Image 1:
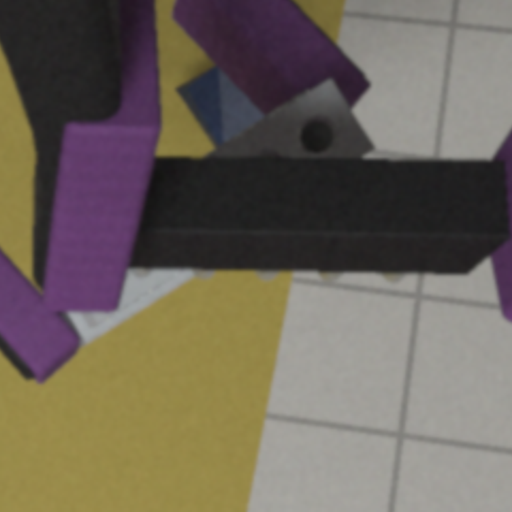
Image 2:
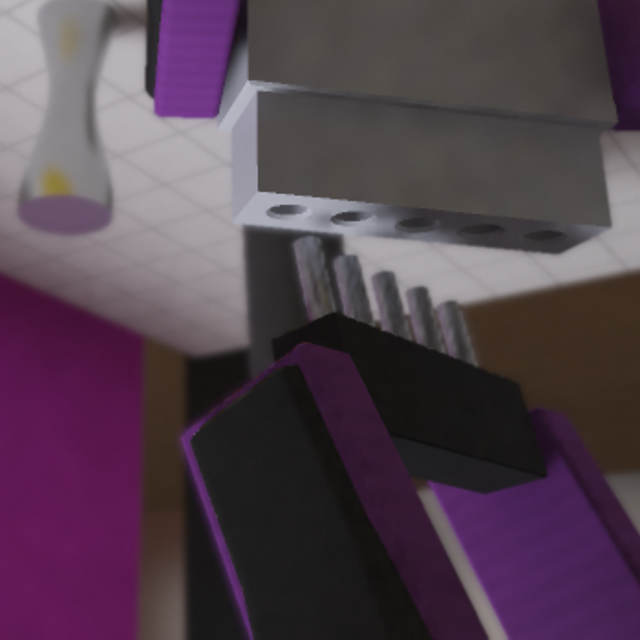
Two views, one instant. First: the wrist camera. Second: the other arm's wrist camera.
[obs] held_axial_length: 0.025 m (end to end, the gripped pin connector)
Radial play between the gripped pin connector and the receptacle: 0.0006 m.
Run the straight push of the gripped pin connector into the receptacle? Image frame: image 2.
Not yet. Swing the gripped pin connector's rear end 10° left and 8° away from the camera, pivoting on its leading end. Roll it 34° counterclockwise, as seen from its rear end. Move the gripped pin connector 0.0045 m right and 0.0101 m toward the camera. Then push it straight in.
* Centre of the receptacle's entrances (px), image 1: (213, 201)
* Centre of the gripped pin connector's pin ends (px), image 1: (266, 268)
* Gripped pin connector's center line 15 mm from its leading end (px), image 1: (292, 227)
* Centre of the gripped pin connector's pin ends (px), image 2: (382, 275)
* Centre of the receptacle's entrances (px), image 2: (417, 225)
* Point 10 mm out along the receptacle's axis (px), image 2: (423, 306)
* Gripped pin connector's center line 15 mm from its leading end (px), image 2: (410, 386)
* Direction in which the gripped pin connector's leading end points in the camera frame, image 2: [-0.07, -0.85, 0.51]
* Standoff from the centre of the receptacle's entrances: 0.0031 m
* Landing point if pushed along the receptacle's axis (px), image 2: (381, 253)
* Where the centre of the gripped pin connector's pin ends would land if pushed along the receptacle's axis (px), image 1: (260, 271)
